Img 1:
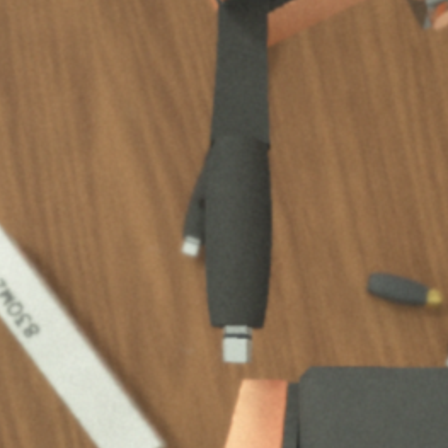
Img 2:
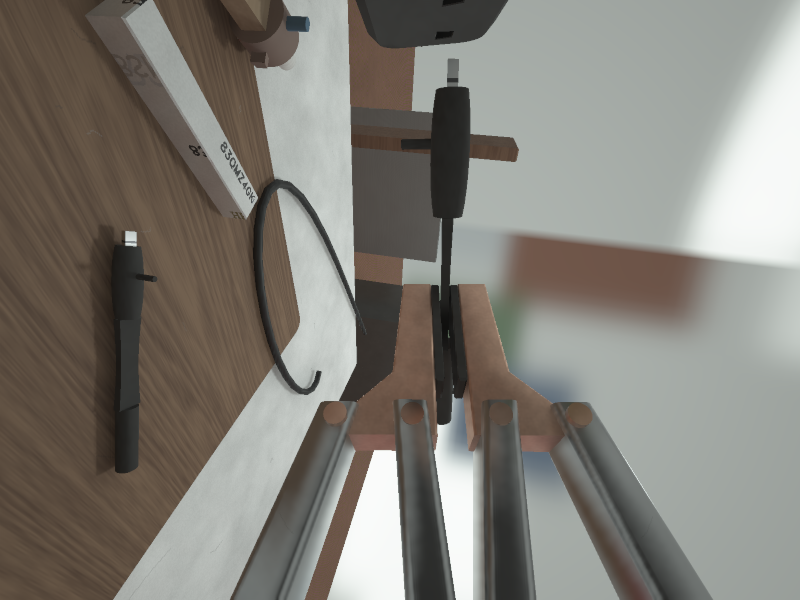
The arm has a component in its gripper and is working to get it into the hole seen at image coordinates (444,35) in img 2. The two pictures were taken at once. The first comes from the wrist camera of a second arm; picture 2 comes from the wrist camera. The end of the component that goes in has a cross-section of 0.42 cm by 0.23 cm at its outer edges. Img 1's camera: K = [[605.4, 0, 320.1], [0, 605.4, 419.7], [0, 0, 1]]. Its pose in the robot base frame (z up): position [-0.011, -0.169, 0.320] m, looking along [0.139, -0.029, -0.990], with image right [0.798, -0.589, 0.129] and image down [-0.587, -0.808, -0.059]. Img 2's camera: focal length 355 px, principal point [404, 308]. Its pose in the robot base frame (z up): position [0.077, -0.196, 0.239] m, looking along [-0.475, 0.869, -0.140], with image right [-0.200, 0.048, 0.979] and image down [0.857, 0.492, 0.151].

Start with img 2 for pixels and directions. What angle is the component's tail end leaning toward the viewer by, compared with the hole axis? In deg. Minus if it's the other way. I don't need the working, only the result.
1

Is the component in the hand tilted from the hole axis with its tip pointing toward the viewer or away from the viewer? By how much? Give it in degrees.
Away, 1 degree

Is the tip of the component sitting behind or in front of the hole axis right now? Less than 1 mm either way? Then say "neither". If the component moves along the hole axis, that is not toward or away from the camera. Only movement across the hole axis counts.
Behind

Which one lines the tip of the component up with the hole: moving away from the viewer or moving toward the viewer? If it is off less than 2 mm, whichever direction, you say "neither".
Toward
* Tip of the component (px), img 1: [236, 362]
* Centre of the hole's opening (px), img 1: [348, 366]
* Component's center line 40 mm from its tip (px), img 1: [241, 83]
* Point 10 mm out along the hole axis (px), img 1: [349, 299]
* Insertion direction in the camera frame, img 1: [-0.01, 1.00, 0.09]
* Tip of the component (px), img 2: [453, 60]
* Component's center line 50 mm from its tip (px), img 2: [444, 289]
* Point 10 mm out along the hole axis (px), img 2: [445, 105]
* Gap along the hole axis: 0.5 mm
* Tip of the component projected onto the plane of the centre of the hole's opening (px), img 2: [453, 57]
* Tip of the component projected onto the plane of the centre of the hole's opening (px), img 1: [236, 365]
